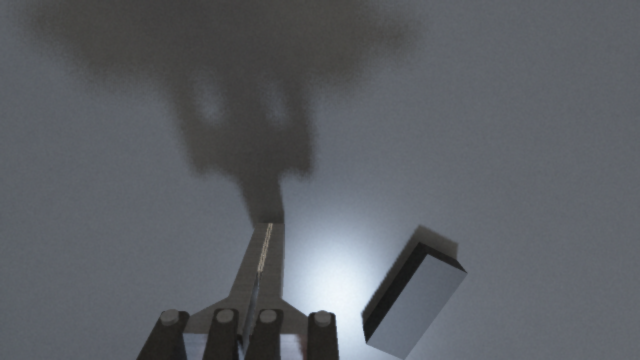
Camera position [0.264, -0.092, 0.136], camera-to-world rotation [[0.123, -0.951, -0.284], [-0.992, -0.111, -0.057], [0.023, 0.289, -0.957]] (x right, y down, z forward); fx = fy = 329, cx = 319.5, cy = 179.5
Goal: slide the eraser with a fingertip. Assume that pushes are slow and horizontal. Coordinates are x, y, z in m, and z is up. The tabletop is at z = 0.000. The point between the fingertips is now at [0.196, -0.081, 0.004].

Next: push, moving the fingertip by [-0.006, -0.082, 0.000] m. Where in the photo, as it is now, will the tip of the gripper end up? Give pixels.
[447, 267]

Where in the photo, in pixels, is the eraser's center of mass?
[411, 301]

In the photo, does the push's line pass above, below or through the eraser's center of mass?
Above it

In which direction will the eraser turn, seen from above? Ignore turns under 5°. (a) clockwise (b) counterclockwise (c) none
a
